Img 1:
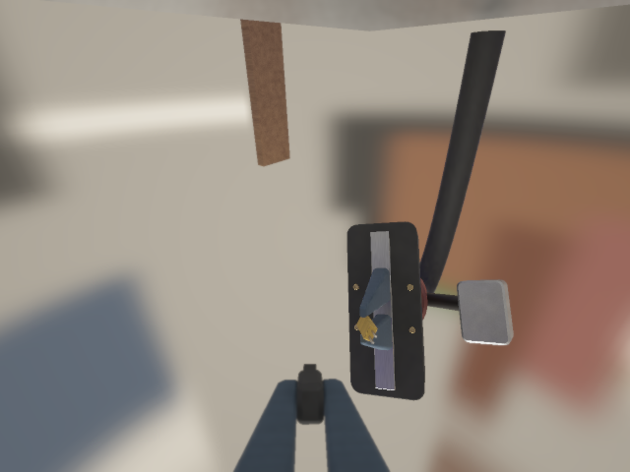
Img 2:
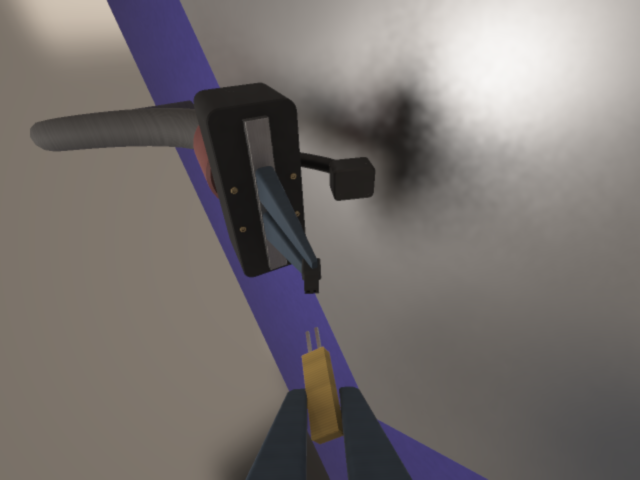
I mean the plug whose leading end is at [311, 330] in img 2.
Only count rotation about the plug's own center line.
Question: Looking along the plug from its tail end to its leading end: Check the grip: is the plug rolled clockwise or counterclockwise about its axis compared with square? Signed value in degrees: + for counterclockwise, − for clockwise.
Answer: 26

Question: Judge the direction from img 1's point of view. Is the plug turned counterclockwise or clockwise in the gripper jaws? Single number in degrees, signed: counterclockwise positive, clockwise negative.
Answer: -26

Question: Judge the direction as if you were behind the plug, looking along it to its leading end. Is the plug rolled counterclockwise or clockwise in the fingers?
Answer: counterclockwise
